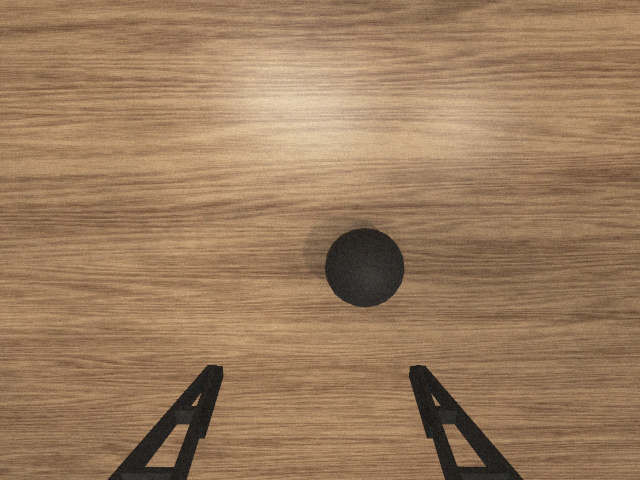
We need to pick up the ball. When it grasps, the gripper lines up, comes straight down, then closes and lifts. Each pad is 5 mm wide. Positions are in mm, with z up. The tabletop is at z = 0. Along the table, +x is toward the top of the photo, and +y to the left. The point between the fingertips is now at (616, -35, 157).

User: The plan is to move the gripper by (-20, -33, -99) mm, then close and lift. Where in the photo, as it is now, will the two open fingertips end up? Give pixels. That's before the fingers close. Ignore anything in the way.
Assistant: (312, 286) and (426, 286)

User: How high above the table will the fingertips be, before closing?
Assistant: 59 mm

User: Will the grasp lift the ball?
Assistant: No

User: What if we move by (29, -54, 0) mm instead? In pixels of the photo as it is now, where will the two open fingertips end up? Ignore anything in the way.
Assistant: (371, 303) and (570, 303)

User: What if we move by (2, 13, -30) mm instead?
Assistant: (208, 321) and (366, 321)

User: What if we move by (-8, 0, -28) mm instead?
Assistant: (238, 341) and (394, 341)

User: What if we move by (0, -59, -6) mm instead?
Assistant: (377, 360) and (556, 360)

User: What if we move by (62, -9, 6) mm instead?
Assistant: (228, 221) and (458, 222)

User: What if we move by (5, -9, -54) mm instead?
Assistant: (263, 287) and (405, 287)

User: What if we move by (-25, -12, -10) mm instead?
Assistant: (262, 400) and (427, 400)
